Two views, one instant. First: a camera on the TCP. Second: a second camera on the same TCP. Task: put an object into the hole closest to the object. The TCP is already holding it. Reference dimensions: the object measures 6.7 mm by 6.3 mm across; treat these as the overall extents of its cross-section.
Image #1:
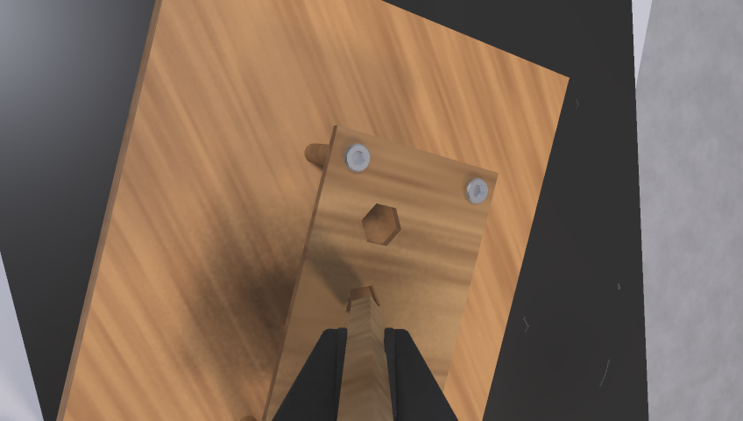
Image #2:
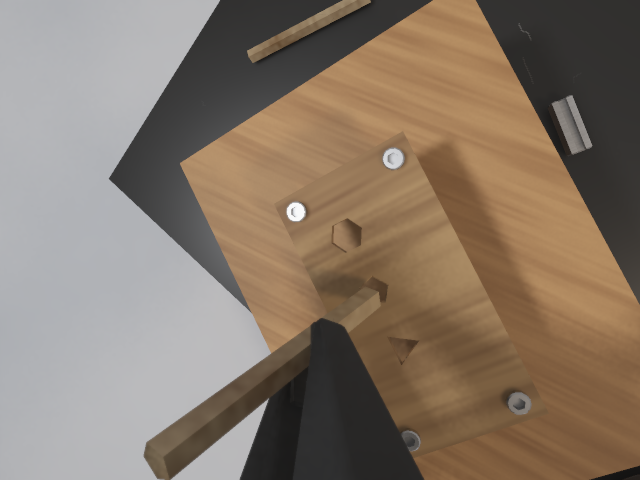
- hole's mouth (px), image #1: (362,302)
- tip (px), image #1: (364,310)
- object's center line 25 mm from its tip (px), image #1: (364,344)
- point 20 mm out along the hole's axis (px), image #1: (404,330)
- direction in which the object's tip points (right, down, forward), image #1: [-0.01, -0.06, 1.00]
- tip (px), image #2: (370,298)
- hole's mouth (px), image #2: (374,291)
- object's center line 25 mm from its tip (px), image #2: (316,339)
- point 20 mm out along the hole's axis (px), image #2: (361,307)
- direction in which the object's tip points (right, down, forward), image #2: [0.58, -0.27, 0.77]
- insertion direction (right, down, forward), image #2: [0.27, -0.08, 0.96]
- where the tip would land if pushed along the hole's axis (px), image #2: (372,295)
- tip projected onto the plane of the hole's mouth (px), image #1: (357,305)
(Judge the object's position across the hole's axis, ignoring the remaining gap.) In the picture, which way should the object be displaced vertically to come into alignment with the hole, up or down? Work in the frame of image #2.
Up
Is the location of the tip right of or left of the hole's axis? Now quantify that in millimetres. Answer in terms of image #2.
0.4 mm left
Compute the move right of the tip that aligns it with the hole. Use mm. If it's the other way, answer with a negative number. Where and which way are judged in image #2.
0.4
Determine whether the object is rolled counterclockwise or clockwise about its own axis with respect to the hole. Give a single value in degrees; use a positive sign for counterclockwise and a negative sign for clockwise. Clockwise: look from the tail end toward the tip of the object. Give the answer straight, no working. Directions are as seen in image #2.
14
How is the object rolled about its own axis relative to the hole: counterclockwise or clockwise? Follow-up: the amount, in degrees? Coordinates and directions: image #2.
14° counterclockwise
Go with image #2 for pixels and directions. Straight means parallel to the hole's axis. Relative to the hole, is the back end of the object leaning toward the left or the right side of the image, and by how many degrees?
Toward the left side, 20 degrees
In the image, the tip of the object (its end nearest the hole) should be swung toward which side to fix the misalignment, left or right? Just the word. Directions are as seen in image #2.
left
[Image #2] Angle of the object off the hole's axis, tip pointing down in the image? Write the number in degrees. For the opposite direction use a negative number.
-12
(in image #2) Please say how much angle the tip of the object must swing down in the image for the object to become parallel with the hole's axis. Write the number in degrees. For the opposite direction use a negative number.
12
